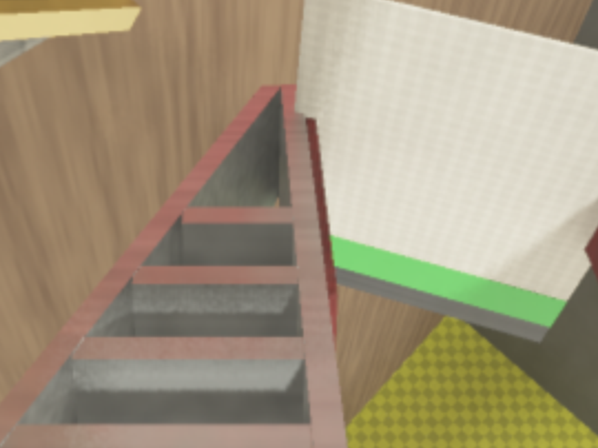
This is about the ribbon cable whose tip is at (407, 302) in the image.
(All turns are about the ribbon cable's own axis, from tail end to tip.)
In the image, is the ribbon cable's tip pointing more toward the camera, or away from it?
Away
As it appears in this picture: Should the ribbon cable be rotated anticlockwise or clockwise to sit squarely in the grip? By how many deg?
17 degrees anticlockwise
